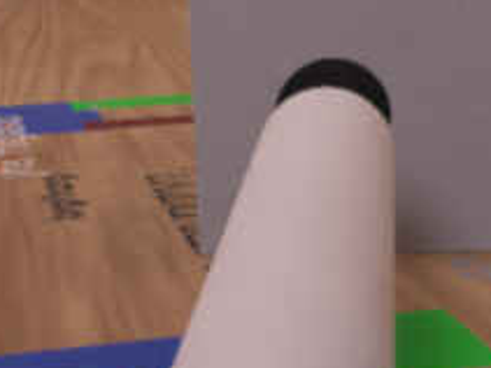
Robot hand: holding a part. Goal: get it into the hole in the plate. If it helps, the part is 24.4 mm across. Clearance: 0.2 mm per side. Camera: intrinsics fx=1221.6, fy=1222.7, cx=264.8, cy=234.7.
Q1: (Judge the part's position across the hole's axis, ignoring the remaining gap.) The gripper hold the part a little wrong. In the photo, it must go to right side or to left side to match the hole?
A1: Right side

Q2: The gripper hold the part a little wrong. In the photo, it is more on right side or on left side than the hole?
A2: Left side

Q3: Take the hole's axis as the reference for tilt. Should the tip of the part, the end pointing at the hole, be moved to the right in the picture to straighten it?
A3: No

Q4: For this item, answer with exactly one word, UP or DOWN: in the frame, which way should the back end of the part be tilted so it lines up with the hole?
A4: UP

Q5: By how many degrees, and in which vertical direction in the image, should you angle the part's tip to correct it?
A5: 4.8° down
